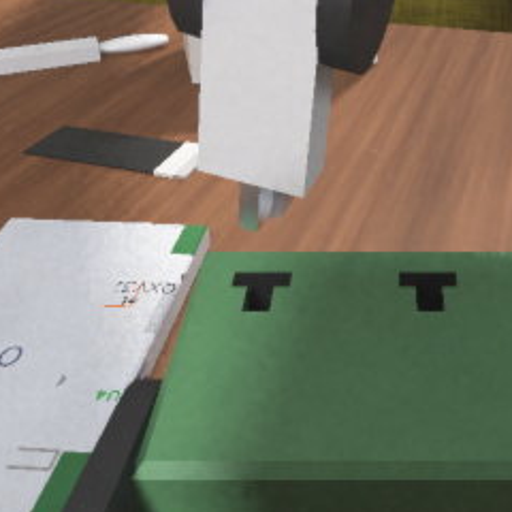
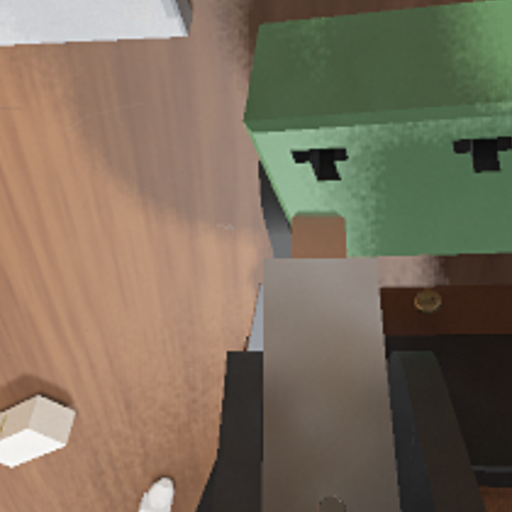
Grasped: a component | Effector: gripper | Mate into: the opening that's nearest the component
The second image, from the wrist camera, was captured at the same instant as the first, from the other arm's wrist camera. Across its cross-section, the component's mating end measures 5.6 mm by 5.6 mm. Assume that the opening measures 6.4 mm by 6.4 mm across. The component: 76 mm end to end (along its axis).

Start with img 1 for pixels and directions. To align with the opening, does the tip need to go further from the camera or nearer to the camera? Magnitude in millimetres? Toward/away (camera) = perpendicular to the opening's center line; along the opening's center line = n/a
1.3 mm nearer
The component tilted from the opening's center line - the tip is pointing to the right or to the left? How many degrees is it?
7° left
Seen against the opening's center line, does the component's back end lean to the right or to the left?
right
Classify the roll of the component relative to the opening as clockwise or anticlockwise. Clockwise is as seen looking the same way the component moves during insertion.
clockwise
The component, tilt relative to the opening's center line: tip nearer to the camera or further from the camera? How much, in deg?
1° further
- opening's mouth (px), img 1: (259, 291)
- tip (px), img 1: (258, 219)
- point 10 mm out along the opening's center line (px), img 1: (254, 213)
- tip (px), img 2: (316, 221)
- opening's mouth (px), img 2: (323, 165)
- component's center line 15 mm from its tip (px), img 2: (322, 357)
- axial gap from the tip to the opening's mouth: 8.3 mm
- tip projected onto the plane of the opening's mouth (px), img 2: (321, 158)
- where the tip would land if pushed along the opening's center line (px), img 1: (262, 283)
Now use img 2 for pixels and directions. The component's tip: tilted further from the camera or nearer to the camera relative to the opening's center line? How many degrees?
2° further
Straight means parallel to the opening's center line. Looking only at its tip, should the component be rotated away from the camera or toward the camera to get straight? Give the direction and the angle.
Toward the camera, 2°
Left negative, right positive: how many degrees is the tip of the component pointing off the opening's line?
-7°
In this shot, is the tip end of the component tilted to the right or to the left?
It's tilted to the left.
